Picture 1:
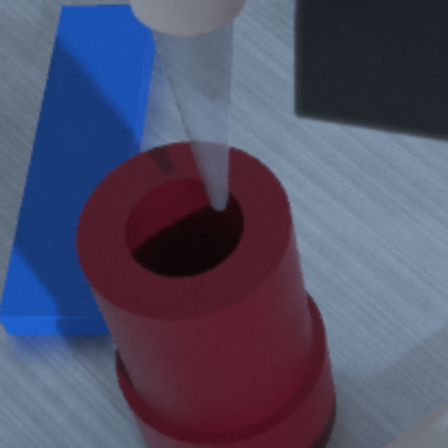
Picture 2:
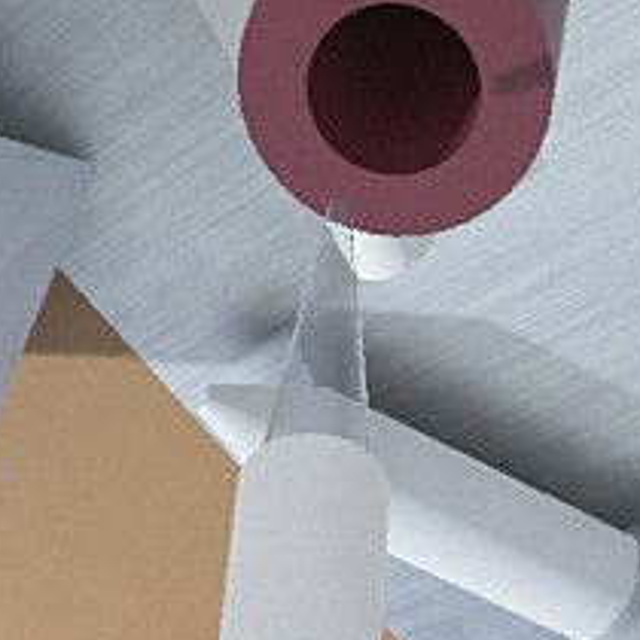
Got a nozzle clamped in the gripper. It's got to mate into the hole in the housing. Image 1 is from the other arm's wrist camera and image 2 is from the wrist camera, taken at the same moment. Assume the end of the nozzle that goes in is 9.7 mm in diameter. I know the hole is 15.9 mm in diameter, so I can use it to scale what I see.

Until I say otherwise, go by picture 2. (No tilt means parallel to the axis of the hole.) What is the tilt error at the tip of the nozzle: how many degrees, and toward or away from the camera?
2° toward the camera
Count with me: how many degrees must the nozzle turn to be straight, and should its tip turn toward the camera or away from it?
2 degrees, away from the camera.
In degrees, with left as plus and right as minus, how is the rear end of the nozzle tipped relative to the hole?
-6°
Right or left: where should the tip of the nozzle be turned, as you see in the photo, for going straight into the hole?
right
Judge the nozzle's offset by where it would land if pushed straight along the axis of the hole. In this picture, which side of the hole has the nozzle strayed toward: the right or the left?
It has strayed toward the left.
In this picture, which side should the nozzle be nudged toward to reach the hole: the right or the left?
It should be nudged toward the right.
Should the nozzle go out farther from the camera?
No
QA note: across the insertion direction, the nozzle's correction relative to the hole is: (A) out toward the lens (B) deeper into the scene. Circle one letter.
A
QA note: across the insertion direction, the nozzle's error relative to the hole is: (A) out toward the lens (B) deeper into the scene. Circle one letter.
B
